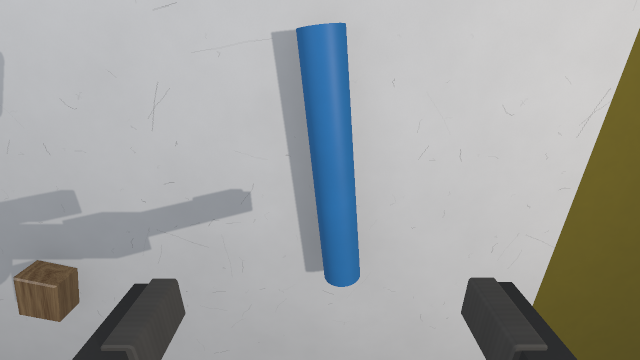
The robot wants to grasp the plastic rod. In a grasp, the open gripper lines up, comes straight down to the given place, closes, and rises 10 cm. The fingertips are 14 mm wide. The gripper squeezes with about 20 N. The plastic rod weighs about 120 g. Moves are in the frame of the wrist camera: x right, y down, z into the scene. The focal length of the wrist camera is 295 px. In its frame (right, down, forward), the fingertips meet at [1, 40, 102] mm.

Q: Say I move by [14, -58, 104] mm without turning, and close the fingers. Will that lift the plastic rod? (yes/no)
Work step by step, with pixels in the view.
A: Open fingertips: [271, 153] and [410, 153]
Their height above the table: 15 mm
Way in: clear.
The fingers overlap it by 15 mm from their tips.
Width at the pads: 29 mm
Once gripped, the pads press on it head-on.
Weight: about 120 g
Center of mass: [333, 171], 13 mm horizontally from the middle of where it's gripped
The pads can hold that.
Answer: yes

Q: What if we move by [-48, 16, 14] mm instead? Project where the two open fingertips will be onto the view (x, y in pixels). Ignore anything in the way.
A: [76, 323] and [323, 323]

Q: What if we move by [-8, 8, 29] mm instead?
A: [194, 288] and [413, 287]

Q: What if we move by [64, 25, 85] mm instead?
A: [345, 283] and [498, 282]
